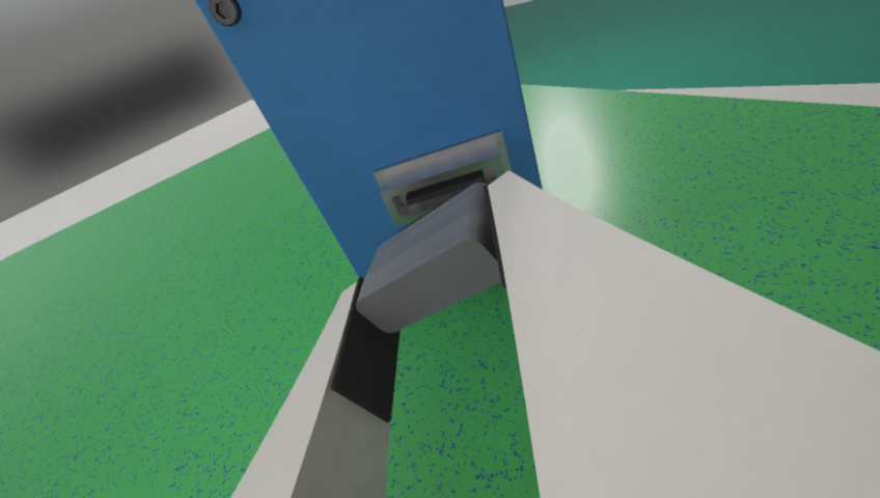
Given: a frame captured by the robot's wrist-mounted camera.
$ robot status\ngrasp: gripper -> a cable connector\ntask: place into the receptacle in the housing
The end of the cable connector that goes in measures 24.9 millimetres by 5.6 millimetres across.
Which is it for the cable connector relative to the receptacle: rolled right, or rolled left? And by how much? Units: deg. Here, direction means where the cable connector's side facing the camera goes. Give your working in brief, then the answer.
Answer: Across its leading end, its midline runs from (437, 205) to (453, 222)
Matched to the receptacle, that would run from (441, 203) to (449, 223)
So it's rolled about 22° left
Final answer: 22° left
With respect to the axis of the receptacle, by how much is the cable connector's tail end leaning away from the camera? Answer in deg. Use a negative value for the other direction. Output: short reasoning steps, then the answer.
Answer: Leading end at (445, 213)
20 mm back along its center line: (430, 271)
If it were straight, that would be at (447, 268)
The difference has a component of 3.7 px farther from the camera
At about 4.16 px/mm, that's 3.7 / 4.16 = 0.9 mm
Its tail end leans asin(0.9 / 20) = 3° that way, so its leading end points closer to the camera
Final answer: 3
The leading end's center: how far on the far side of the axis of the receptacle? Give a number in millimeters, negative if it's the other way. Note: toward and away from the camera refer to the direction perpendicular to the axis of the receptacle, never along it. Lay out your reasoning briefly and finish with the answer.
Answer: Leading end at (445, 213), receptacle at (445, 193)
Gap along the axis ≈ 8.1 mm
Pushed straight in, it lands at (445, 196)
Its miss has a component of 3.5 px farther from the camera
Scale that way ≈ 3.68 px/mm
Offset = 3.5 / 3.68 = 1.0 mm
Final answer: 1.0
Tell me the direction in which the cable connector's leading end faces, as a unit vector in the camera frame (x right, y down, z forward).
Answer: [0.16, -0.62, 0.77]
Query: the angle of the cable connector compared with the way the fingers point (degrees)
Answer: 10
